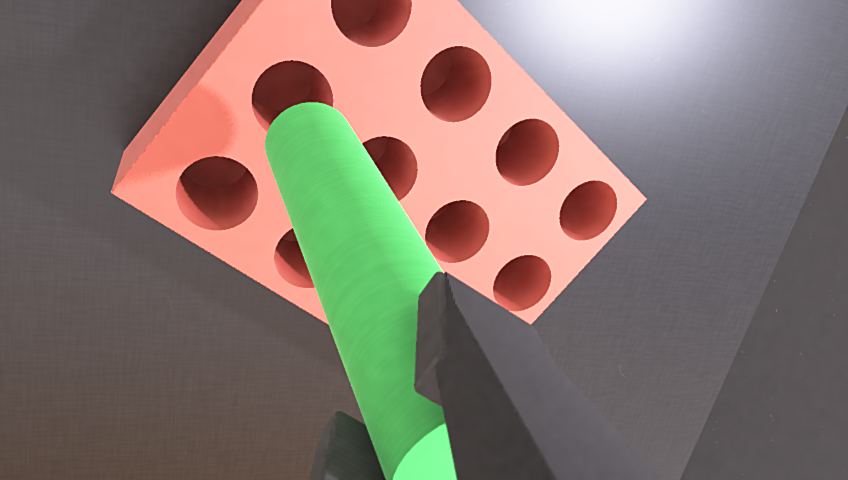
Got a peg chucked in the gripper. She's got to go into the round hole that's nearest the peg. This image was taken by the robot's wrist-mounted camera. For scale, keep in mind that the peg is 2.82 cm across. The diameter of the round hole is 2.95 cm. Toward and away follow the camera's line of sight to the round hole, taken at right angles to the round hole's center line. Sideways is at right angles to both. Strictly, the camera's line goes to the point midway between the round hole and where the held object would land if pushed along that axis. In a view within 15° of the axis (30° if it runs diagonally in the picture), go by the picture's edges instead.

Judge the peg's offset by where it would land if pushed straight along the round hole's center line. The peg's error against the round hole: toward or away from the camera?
Away
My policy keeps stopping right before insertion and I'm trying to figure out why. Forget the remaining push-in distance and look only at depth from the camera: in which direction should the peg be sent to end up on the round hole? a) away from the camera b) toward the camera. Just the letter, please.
b
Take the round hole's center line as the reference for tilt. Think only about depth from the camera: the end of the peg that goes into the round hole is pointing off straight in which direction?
Toward the camera
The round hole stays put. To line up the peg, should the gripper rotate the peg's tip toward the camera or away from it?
Rotate the tip 10.1° away from the camera.
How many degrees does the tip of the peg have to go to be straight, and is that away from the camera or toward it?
10.1°, away from the camera
